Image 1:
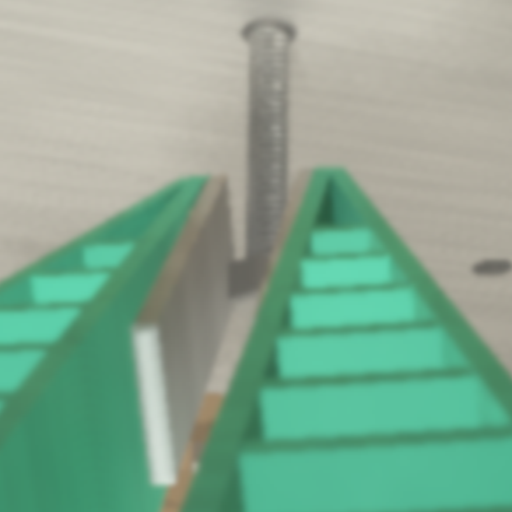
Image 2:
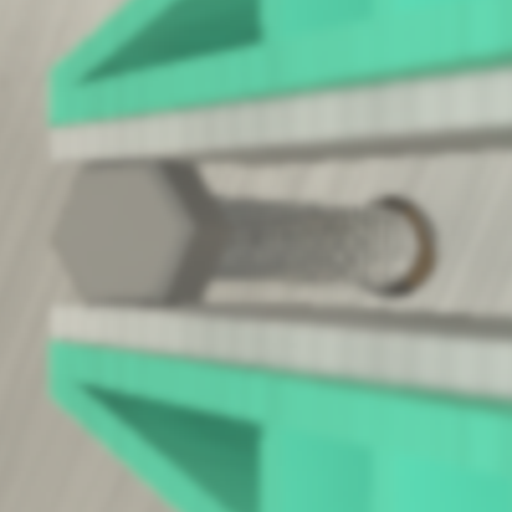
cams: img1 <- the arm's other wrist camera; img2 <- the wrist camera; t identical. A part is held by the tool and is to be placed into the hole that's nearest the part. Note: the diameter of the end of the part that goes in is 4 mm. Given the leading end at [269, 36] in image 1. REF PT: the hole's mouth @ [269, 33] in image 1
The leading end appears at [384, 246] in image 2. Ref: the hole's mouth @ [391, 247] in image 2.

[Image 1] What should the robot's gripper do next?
It's lined up and straight, so slide it straight in.
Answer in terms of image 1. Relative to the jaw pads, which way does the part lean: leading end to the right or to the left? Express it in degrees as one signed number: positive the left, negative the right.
-1.5
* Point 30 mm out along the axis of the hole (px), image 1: [273, 328]
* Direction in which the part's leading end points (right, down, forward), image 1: [-0.03, -0.90, 0.44]
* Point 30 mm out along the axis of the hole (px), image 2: [112, 250]
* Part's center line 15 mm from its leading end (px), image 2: [252, 240]
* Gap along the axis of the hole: 0.2 mm
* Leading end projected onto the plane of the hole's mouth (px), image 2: [385, 246]
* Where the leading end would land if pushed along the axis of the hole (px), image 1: [269, 34]
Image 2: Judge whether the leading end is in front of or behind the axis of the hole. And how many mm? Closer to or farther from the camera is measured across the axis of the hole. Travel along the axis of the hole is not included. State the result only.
0.3 mm behind
